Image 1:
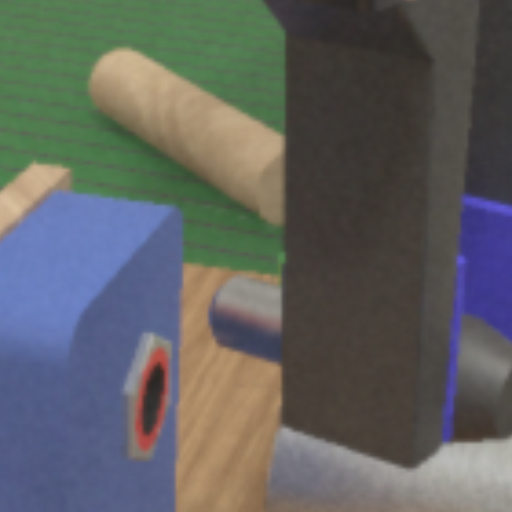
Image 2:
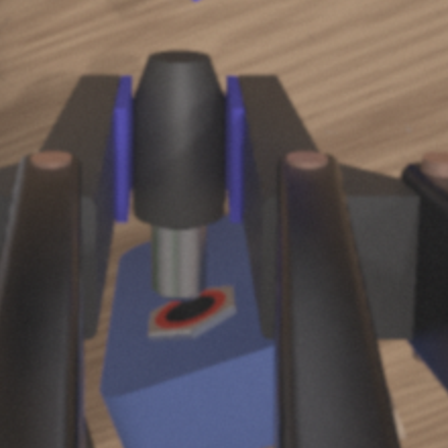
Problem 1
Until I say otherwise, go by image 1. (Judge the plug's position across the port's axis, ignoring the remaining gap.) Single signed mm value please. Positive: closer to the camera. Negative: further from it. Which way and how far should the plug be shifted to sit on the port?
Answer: -7.7
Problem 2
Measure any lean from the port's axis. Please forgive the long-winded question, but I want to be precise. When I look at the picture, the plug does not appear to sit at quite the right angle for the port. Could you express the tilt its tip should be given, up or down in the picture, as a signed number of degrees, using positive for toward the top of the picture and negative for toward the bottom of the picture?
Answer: -8°
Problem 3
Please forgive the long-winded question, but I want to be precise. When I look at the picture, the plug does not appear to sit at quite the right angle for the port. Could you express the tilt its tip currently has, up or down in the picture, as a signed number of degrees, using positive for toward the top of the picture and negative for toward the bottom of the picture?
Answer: +8°
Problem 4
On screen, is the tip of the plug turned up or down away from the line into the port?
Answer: up
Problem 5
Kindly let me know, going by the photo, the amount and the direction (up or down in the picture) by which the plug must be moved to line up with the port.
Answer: Down, 12.5 mm
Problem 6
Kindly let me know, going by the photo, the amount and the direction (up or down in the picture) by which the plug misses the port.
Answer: Up, 12.5 mm
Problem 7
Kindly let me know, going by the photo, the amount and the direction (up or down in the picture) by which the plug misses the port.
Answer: Up, 12.5 mm
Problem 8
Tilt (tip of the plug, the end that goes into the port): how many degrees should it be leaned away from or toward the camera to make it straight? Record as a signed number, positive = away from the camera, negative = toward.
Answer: -18°
